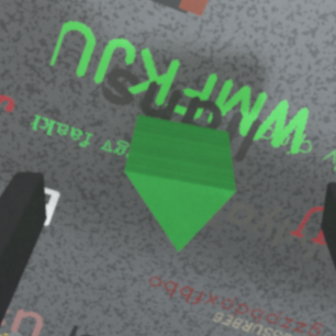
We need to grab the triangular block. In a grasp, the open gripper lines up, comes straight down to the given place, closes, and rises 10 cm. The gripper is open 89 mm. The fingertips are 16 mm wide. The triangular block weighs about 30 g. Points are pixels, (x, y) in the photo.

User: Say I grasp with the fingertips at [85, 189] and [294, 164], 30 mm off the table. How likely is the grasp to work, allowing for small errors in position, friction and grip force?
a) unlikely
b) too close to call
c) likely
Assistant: c
